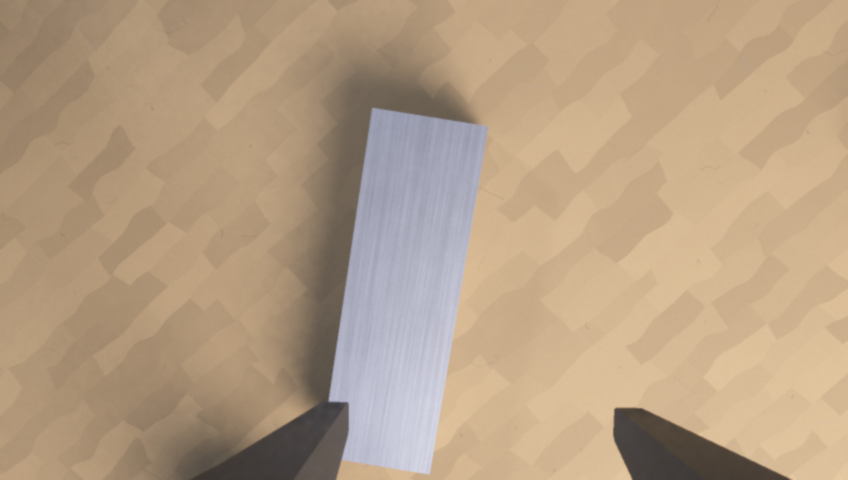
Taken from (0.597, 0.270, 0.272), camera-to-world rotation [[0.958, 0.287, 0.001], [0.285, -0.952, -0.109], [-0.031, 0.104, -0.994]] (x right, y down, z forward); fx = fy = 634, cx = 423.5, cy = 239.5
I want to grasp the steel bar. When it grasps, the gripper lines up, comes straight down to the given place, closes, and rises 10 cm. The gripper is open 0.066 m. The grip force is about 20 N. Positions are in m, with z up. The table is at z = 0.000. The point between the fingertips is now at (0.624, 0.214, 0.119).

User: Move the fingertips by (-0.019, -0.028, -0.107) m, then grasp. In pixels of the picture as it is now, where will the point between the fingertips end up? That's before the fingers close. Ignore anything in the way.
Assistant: (403, 370)

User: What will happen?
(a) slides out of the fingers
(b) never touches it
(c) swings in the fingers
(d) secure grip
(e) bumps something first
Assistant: c
